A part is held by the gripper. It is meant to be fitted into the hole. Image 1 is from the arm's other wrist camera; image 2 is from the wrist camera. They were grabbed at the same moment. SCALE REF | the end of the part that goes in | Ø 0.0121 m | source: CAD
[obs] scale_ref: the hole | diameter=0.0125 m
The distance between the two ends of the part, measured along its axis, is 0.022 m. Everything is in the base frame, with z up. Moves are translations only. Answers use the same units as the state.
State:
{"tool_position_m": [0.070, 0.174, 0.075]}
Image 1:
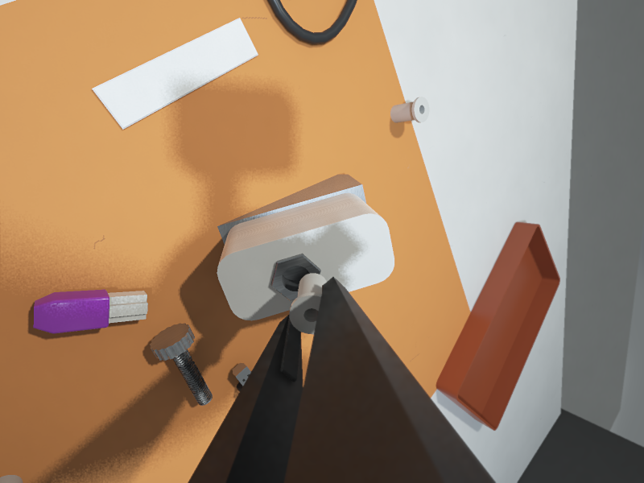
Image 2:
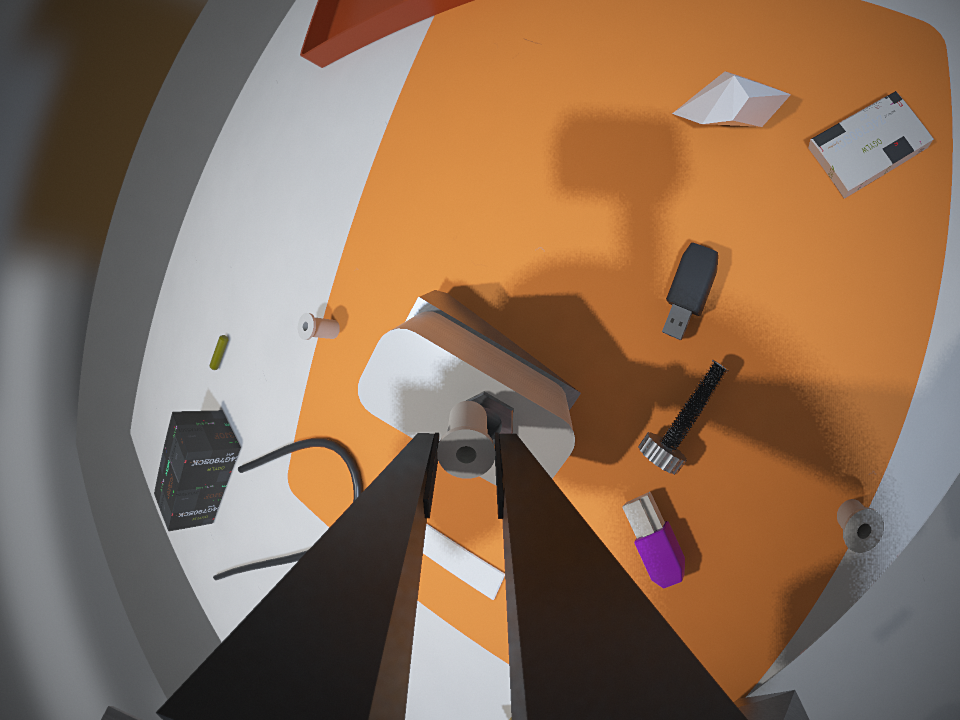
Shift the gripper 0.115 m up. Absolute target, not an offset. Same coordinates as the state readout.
[0.070, 0.174, 0.190]
